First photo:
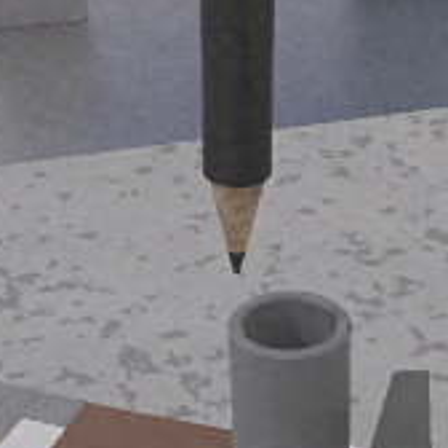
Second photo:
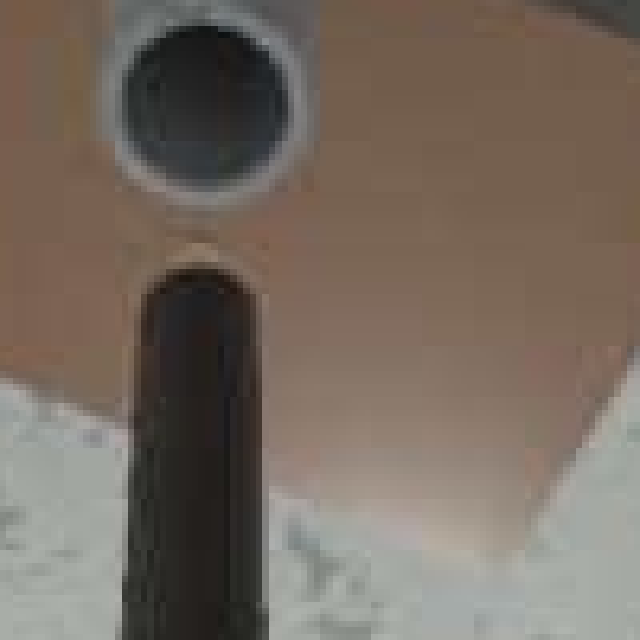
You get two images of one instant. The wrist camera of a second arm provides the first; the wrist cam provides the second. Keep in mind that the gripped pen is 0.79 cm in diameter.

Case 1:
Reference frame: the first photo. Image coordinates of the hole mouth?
(289, 321)

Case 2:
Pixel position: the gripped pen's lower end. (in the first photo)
(236, 272)

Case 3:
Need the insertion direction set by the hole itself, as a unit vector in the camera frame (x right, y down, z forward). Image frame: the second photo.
[-0.01, -0.63, 0.78]

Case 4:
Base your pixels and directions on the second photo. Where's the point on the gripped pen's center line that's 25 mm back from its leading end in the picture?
(197, 404)

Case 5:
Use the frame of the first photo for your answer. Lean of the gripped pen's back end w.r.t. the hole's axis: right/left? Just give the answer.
Right

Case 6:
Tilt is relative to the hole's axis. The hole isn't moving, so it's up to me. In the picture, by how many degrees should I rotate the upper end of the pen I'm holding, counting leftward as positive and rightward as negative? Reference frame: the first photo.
2°

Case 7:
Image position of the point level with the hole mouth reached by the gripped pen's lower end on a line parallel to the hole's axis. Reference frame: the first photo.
(238, 324)

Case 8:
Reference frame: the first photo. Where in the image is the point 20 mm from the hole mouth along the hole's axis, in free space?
(286, 174)

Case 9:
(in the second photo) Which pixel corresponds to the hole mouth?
(204, 107)

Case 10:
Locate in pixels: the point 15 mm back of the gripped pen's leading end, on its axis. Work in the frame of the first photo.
(237, 158)

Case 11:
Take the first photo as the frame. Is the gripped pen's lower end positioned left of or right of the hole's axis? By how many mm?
Left, 6 mm

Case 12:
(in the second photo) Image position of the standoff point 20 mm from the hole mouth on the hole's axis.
(197, 235)

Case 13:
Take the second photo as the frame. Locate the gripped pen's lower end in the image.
(200, 237)

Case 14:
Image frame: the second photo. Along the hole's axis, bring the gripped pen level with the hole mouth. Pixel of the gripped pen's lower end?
(202, 190)

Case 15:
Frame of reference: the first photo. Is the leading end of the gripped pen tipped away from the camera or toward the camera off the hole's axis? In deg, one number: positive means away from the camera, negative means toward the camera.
+1

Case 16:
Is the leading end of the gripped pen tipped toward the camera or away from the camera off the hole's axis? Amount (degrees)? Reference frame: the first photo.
Away, 1°

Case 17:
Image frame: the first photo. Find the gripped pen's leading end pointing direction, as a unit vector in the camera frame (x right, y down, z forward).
[-0.08, 0.81, 0.58]
